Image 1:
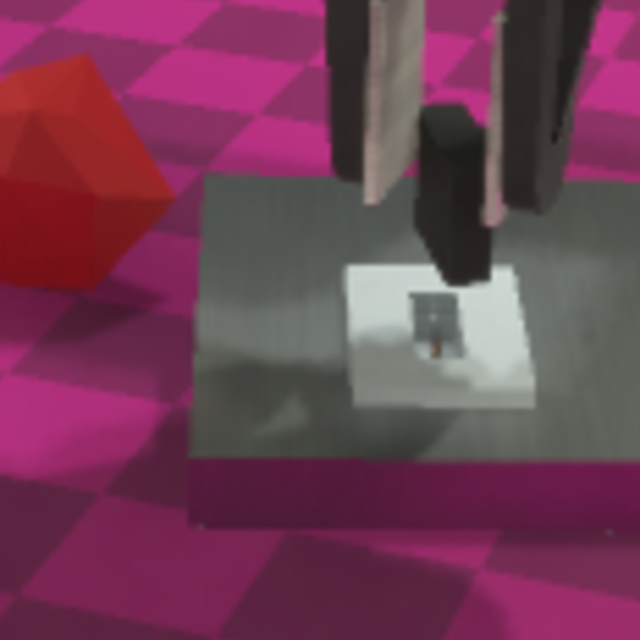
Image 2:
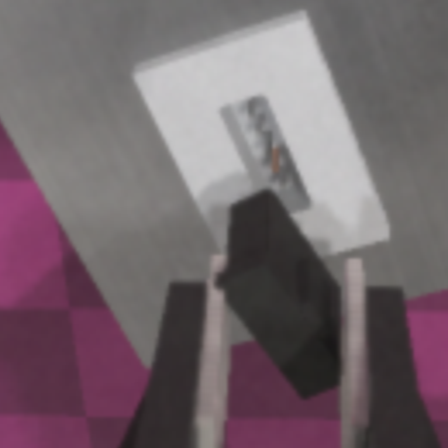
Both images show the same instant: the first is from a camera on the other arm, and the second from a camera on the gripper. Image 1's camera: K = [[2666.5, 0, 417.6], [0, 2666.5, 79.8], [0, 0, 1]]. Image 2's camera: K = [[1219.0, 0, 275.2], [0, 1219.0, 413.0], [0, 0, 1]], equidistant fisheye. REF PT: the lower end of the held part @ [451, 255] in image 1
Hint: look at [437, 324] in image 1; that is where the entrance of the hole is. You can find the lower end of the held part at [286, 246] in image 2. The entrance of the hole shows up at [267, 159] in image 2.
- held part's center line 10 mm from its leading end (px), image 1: [455, 170]
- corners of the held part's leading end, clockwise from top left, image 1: [412, 226], [457, 223], [491, 285], [445, 288]
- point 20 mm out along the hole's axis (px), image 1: [444, 158]
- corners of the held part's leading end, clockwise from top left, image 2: [228, 203], [270, 184], [342, 287], [302, 305]
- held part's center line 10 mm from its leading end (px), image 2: [285, 307]
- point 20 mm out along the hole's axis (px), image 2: [261, 270]
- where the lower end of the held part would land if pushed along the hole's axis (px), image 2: [288, 189]
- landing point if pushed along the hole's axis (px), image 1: [447, 343]
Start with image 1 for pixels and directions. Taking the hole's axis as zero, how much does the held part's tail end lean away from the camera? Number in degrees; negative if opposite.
0
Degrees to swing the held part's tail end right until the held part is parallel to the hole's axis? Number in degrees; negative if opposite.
0
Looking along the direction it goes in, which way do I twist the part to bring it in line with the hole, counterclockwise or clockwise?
Twist it 10° clockwise.
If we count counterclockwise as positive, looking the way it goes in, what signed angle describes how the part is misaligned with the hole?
10°
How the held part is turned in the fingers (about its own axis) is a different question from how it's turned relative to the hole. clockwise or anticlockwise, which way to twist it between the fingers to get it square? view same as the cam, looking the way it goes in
clockwise
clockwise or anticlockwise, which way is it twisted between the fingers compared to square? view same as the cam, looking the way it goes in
anticlockwise
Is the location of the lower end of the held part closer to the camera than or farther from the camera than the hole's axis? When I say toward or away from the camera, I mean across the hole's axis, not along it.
closer
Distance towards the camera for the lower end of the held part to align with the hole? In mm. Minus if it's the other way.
-4.6
